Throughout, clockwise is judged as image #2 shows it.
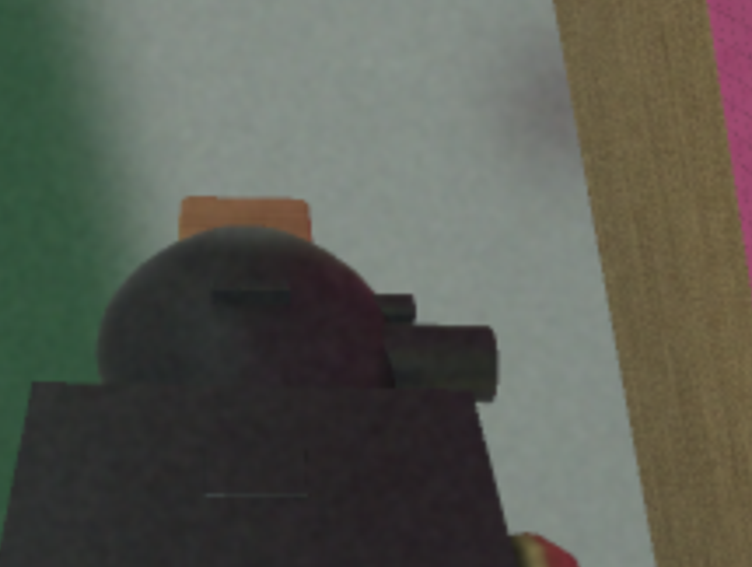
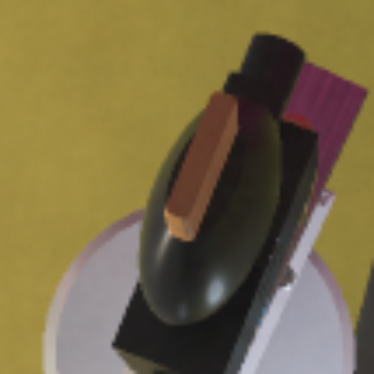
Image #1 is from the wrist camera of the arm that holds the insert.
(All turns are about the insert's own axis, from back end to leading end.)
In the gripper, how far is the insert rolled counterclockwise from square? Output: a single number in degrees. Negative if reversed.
3
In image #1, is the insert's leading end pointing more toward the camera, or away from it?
away
